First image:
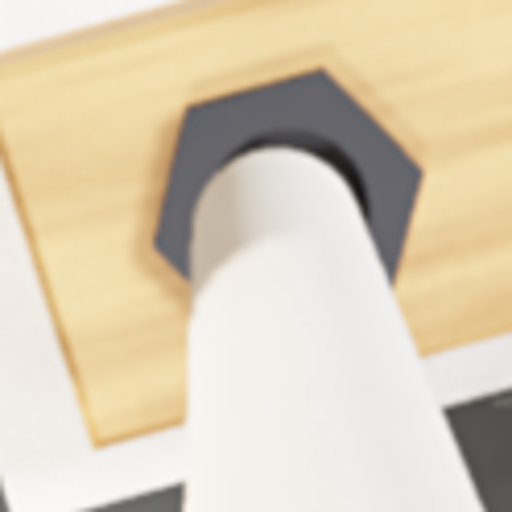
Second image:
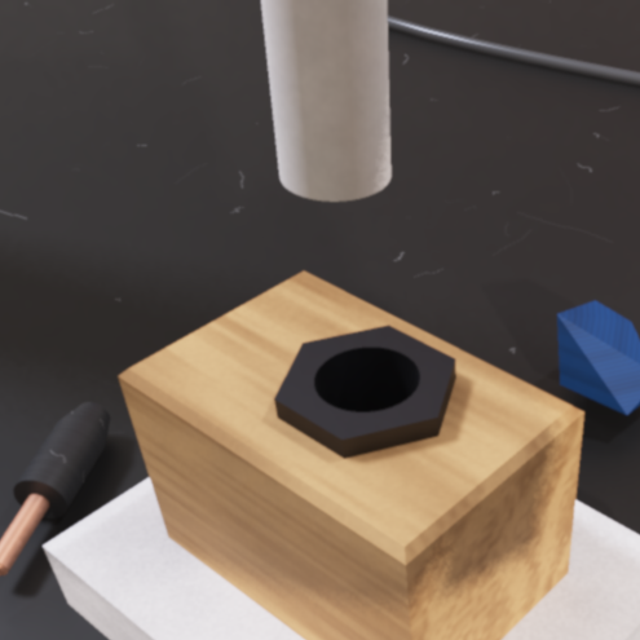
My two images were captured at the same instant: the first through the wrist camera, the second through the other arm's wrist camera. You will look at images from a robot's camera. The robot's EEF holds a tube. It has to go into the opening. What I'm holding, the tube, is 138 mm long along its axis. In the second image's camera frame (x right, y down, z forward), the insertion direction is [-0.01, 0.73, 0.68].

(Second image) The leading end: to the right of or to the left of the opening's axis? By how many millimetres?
1.4 mm left

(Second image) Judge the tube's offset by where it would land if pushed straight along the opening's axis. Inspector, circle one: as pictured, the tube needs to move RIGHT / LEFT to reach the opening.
Right

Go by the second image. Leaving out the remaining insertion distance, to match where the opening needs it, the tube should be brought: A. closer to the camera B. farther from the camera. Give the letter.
B

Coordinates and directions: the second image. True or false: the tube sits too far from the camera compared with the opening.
False

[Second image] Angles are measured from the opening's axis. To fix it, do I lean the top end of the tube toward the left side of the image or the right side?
Left side

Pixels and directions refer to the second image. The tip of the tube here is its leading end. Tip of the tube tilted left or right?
Left
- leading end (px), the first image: [276, 233]
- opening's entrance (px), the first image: [289, 210]
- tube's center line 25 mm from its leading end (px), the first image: [290, 308]
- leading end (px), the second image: [335, 174]
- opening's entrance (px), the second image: [367, 378]
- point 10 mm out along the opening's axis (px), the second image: [361, 318]
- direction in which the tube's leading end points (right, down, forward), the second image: [-0.05, 0.73, 0.68]
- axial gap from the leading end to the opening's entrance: 32.4 mm
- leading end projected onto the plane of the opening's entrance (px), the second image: [358, 397]
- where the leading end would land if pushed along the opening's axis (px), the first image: [256, 177]

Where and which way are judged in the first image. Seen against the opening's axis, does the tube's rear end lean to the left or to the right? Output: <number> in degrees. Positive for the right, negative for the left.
-1

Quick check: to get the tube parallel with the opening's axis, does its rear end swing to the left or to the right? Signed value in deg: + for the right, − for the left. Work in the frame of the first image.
1
